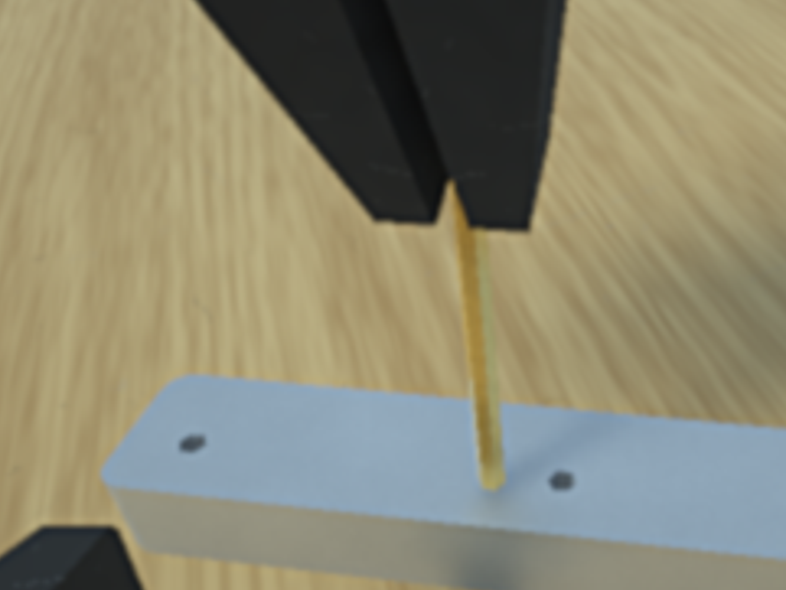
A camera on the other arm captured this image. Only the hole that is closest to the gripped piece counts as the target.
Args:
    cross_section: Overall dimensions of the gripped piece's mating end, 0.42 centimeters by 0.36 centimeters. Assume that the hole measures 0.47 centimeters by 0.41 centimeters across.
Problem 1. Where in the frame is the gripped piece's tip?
(492, 482)
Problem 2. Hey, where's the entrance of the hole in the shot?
(562, 481)
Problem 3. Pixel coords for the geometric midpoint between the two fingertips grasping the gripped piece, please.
(465, 185)
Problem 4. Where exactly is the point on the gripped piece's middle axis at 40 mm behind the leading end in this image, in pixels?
(472, 249)
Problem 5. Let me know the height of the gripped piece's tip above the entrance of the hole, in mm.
1.4 mm
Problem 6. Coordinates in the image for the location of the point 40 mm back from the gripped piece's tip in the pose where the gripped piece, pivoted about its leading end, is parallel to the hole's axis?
(465, 253)
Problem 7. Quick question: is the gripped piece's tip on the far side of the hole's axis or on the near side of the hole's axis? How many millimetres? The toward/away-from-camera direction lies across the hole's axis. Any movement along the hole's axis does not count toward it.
near side, 0.4 mm
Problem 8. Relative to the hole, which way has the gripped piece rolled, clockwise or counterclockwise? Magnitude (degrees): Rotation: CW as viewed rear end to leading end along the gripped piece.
Hard to tell from this view: somewhere between 26° clockwise and 14° counterclockwise. I'd look again from closer, or from another side.
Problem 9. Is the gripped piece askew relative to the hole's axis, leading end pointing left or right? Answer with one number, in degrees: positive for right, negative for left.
-1
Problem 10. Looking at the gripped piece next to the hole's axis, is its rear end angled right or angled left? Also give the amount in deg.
right, 1°
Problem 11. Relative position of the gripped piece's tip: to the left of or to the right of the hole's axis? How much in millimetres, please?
left, 10.7 mm
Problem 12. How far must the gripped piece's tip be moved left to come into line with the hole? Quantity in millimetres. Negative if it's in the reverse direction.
-10.7
